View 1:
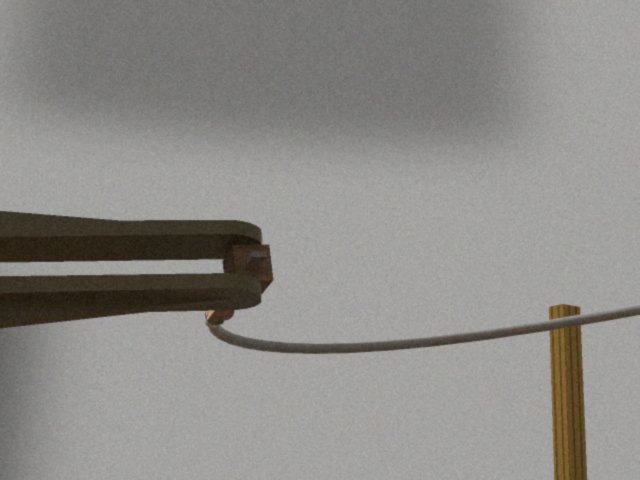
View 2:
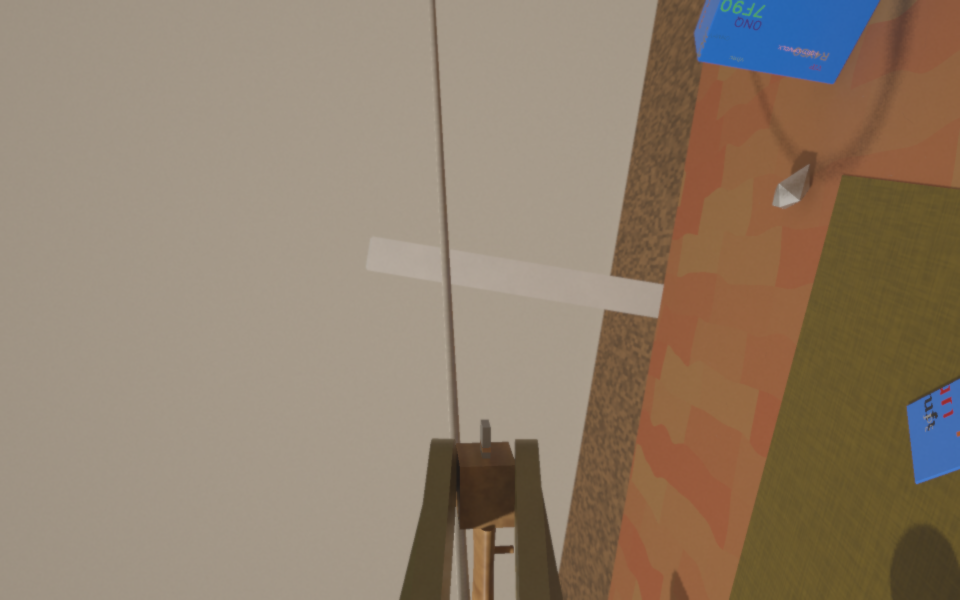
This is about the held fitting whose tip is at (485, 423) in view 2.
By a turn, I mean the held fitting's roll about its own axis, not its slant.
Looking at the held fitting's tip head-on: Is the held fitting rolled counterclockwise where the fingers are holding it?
yes
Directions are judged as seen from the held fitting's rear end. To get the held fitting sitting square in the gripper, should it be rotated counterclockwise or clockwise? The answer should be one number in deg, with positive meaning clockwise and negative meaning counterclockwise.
-7
